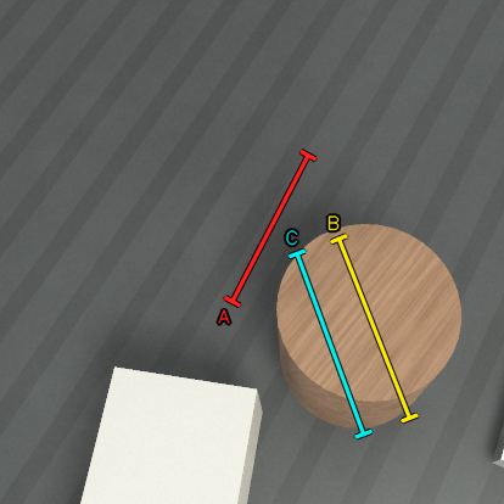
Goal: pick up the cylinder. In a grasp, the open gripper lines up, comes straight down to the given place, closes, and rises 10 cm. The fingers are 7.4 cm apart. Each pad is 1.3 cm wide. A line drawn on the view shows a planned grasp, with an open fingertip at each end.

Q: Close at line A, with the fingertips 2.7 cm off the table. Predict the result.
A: The fingers miss it, and close on air.
